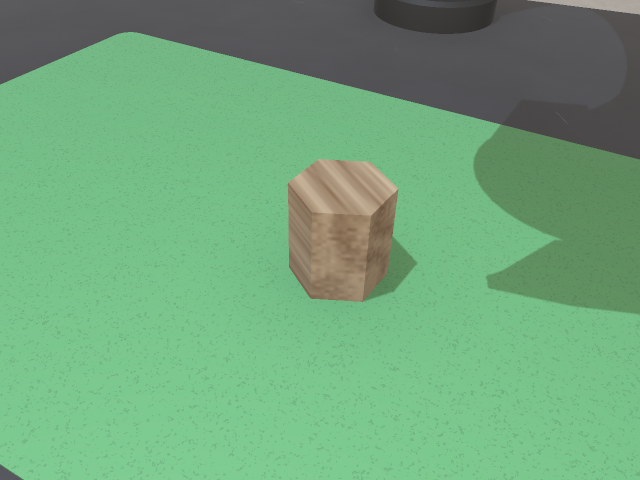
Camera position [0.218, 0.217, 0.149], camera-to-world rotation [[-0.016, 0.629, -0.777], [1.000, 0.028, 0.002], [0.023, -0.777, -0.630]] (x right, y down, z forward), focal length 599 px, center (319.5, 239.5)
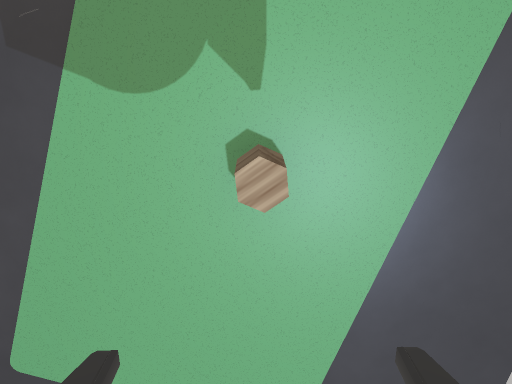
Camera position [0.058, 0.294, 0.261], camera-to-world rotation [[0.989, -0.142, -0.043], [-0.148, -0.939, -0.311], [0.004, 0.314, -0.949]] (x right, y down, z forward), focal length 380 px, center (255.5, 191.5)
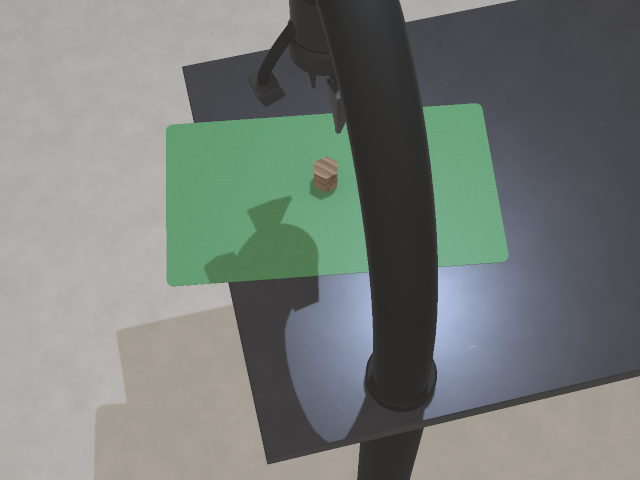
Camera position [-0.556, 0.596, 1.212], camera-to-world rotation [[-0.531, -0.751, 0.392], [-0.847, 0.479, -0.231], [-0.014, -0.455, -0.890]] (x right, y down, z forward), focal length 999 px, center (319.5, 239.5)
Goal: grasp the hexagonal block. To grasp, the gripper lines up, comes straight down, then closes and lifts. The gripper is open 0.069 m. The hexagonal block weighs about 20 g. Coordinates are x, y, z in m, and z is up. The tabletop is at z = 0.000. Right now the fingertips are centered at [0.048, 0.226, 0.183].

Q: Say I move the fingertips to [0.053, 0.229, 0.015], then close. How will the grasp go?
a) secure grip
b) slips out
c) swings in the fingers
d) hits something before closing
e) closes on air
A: a

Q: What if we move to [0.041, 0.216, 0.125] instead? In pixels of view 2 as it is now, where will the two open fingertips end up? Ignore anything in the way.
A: [156, 273] and [327, 271]

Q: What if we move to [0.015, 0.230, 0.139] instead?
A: [67, 271] and [259, 269]

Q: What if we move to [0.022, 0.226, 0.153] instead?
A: [75, 298] and [284, 296]

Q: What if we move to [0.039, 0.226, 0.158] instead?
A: [119, 302] and [339, 300]

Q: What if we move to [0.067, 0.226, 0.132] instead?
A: [213, 252] and [397, 250]
